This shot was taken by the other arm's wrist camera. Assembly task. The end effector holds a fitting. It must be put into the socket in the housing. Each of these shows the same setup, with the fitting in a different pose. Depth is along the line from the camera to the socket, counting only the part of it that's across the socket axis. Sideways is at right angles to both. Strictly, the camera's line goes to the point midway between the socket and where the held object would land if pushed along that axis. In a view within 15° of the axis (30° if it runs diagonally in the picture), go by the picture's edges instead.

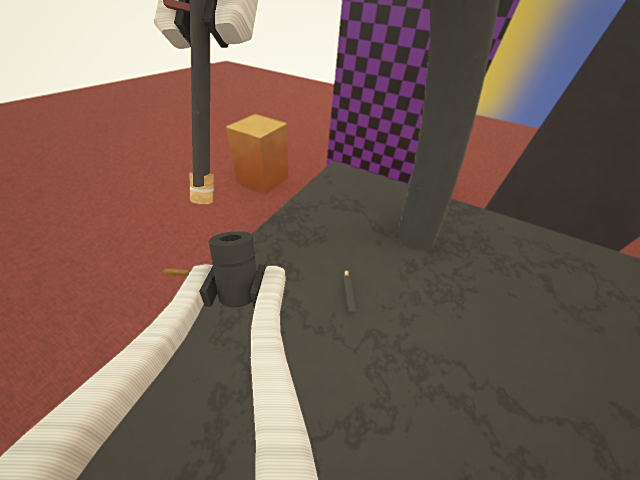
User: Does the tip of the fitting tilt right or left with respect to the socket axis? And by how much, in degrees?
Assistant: left, 9 degrees
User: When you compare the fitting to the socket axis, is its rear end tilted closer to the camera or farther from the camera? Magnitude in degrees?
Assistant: closer, 6 degrees
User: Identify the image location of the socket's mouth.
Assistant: [231, 237]

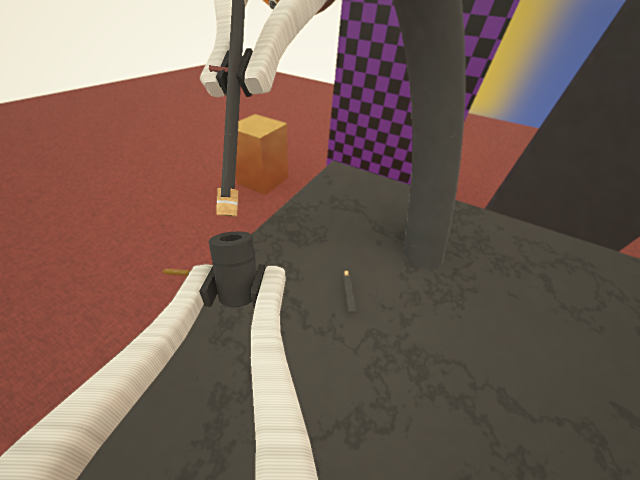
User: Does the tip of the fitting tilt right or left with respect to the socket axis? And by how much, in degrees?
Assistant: left, 11 degrees
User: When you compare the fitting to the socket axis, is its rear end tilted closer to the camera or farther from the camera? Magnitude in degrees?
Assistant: farther, 17 degrees
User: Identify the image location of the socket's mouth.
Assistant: [231, 237]

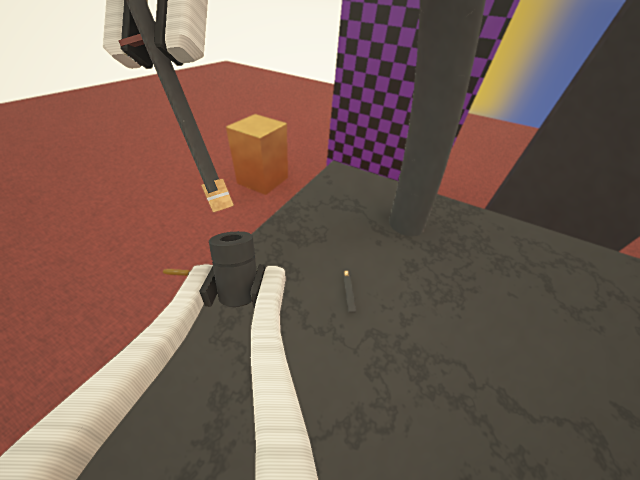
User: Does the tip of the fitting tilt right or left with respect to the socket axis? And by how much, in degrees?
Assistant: right, 14 degrees
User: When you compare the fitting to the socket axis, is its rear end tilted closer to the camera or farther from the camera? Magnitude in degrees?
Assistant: farther, 10 degrees
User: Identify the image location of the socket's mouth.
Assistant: [231, 237]

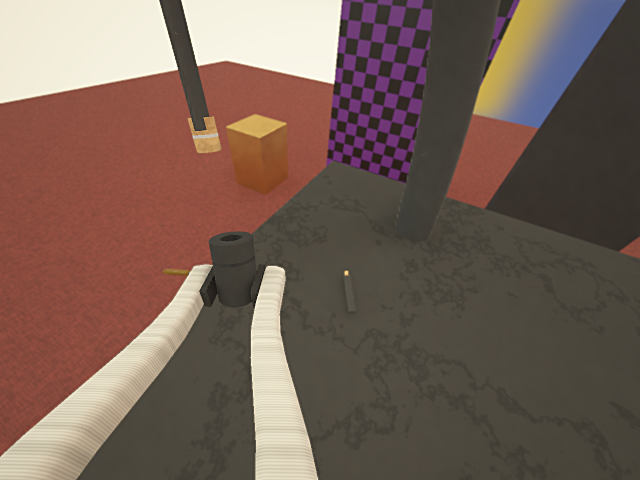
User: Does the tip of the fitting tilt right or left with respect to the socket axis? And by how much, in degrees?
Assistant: right, 6 degrees
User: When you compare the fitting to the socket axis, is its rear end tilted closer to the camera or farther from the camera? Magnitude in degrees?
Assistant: closer, 7 degrees
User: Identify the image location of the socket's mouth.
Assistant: [231, 237]

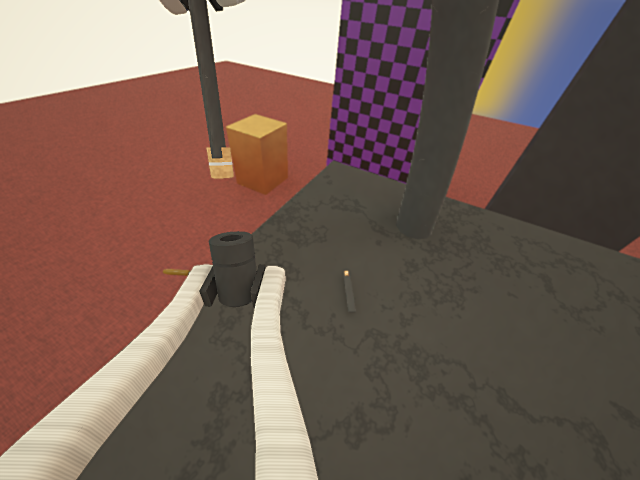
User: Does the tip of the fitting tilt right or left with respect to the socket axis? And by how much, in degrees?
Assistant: 0 degrees
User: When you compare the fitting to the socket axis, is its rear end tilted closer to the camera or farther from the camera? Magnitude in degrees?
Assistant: 0 degrees
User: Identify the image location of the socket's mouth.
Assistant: [231, 237]

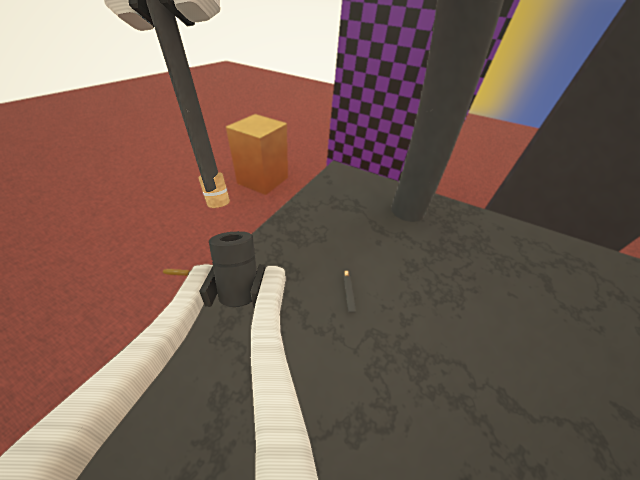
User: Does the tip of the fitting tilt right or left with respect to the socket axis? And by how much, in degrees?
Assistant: right, 7 degrees
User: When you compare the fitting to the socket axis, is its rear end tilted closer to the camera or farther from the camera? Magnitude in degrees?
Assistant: closer, 9 degrees
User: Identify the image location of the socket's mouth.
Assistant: [231, 237]

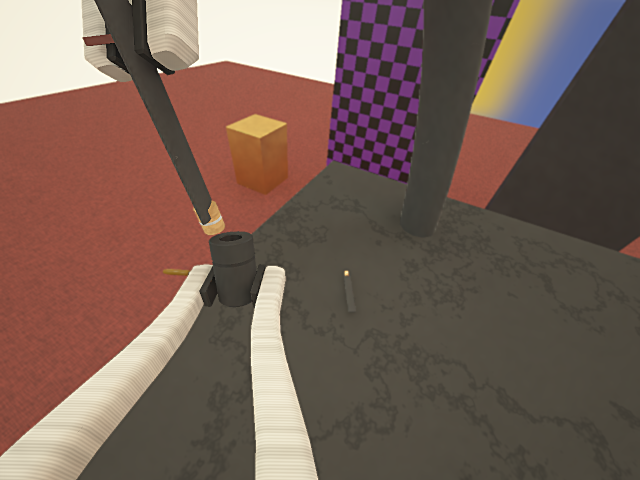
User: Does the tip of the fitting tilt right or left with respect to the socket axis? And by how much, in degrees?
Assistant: right, 12 degrees
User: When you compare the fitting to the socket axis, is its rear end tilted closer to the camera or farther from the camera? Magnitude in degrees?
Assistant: closer, 16 degrees
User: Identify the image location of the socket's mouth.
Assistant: [231, 237]

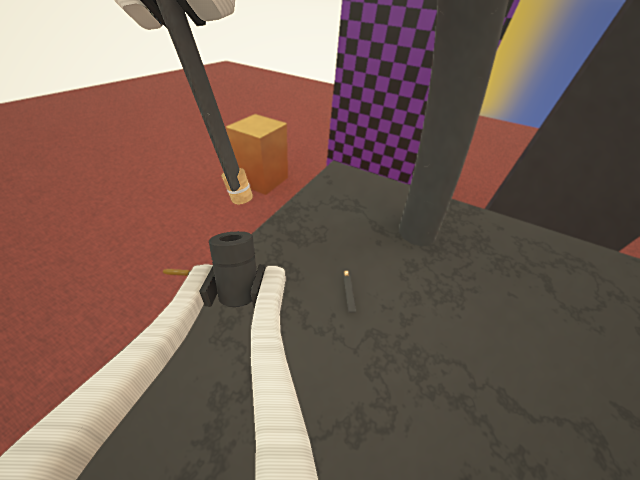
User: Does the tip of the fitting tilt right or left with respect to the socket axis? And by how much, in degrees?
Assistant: right, 12 degrees
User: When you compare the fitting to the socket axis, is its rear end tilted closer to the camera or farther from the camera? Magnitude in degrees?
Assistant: closer, 18 degrees
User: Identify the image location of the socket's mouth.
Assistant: [231, 237]
